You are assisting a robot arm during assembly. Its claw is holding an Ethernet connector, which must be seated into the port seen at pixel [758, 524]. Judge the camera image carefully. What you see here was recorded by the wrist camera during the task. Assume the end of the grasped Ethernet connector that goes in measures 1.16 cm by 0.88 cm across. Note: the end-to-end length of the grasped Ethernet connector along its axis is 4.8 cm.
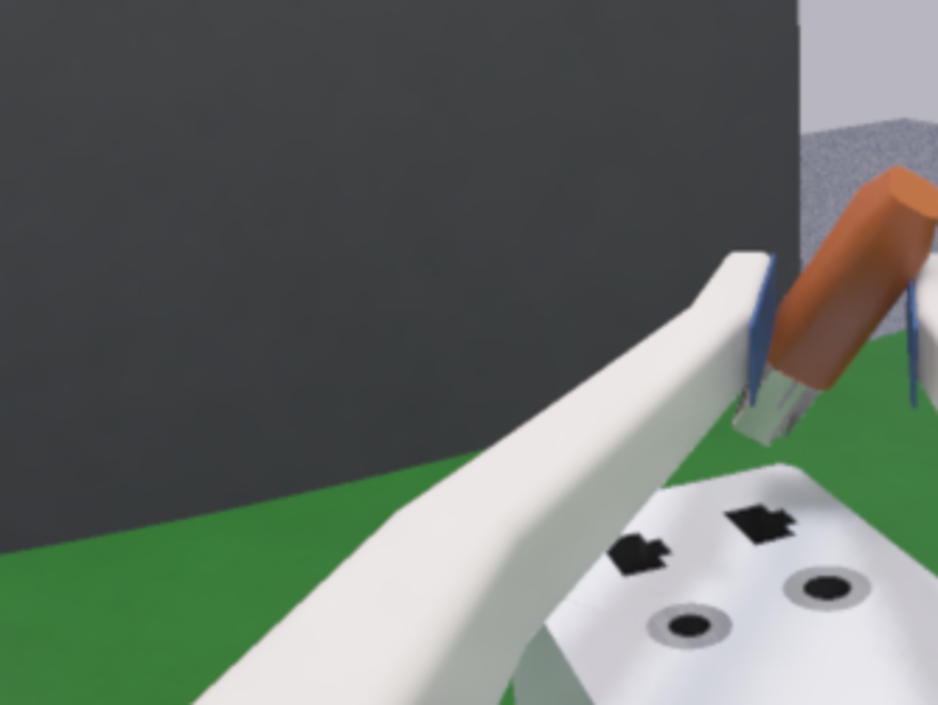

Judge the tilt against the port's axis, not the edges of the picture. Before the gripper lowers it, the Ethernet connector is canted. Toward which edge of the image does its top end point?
Right
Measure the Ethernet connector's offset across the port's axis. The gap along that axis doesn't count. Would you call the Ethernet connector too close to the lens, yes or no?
No
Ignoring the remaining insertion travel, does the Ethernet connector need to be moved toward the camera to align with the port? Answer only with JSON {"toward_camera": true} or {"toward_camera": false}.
{"toward_camera": true}
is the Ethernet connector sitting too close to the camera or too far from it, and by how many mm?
too far from the camera, 9.3 mm
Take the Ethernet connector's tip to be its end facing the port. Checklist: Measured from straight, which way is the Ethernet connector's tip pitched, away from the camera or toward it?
The tip is pitched 21° away from the camera.
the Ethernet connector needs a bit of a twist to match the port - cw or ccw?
ccw
